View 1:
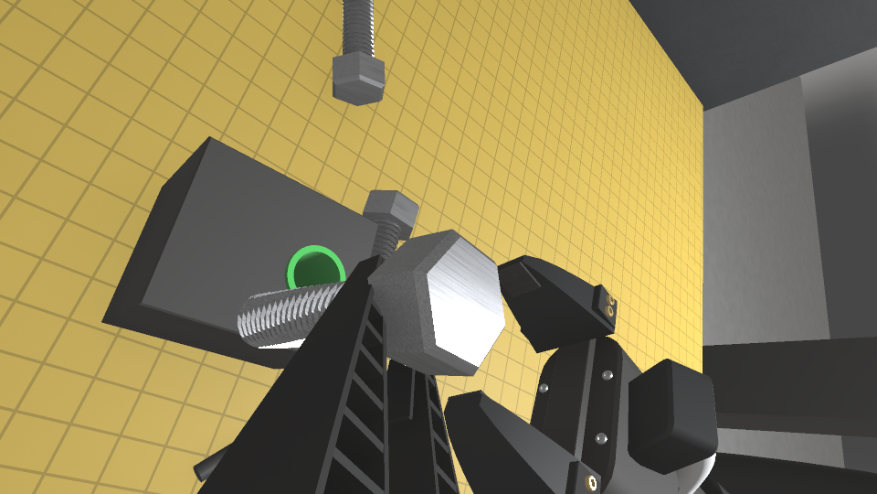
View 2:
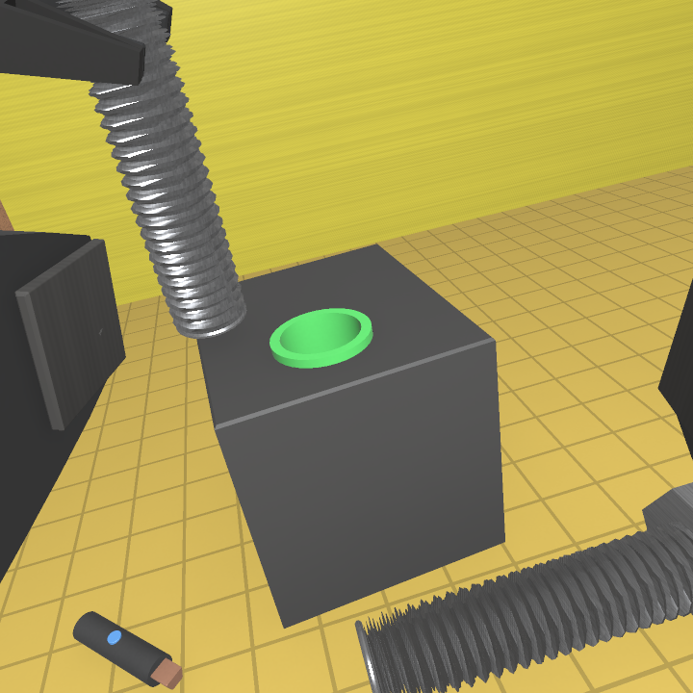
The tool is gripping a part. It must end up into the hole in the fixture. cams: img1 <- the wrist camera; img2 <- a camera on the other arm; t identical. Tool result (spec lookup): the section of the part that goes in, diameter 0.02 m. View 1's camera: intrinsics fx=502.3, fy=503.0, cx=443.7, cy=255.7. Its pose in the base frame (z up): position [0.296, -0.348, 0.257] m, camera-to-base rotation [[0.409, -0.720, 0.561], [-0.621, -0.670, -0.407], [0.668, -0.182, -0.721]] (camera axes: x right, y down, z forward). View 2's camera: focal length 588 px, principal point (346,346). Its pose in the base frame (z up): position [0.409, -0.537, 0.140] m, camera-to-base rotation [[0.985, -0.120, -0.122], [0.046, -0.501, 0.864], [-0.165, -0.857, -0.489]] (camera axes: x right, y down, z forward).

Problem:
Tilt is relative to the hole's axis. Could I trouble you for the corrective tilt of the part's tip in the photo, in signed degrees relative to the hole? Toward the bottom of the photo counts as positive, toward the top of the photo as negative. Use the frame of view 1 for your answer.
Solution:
+4°

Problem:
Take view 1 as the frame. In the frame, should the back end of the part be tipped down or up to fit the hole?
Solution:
up

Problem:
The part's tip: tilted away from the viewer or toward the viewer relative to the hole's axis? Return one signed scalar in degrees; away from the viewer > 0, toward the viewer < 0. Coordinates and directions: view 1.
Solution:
-6

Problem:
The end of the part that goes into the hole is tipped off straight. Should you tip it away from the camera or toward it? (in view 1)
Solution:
away

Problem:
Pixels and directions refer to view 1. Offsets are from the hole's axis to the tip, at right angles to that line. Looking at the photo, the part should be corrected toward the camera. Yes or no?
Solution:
No
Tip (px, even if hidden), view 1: (261,321)
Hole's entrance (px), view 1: (317,276)
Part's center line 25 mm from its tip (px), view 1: (299,317)
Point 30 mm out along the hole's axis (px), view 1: (357,264)
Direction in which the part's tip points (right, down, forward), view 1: [-0.75, 0.13, 0.65]
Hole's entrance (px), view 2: (320,332)
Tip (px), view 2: (212,319)
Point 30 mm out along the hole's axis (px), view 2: (295,218)
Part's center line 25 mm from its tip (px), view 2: (184,235)
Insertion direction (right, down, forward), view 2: [0.17, 0.86, 0.49]
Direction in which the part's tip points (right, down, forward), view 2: [0.13, 0.80, 0.59]
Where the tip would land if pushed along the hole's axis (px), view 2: (215,331)
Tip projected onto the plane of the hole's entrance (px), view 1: (257,321)
